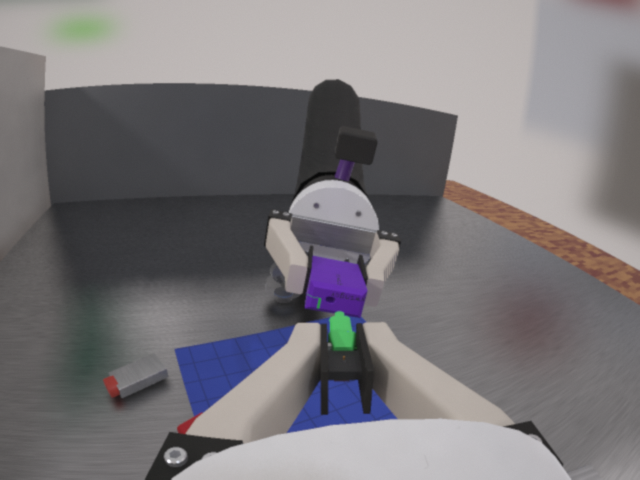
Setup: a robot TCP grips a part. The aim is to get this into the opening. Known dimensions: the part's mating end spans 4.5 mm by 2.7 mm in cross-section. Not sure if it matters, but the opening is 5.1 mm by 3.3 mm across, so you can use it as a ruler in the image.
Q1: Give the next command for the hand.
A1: Twist the part 11 deg clockwise, as seen from its rear end. Move the part 0.0037 m left and 0.0020 m closer to the camera. Then slide it straight in.

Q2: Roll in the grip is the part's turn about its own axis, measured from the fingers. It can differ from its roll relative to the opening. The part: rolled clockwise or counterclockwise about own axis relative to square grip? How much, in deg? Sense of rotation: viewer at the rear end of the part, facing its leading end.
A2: Unclear from this view: somewhere between 24 deg clockwise and 5 deg counterclockwise. I'd look again from closer, or from another side.

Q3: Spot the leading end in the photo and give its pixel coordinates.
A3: (339, 312)

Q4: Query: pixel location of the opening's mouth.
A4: (330, 300)

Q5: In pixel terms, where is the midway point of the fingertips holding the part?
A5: (341, 343)

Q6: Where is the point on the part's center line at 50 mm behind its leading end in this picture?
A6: (344, 367)

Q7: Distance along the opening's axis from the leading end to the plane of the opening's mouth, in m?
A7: 0.0126 m

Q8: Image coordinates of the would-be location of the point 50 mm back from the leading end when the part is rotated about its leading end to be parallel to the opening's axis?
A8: (346, 369)

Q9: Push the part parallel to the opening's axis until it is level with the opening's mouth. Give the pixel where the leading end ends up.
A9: (338, 303)
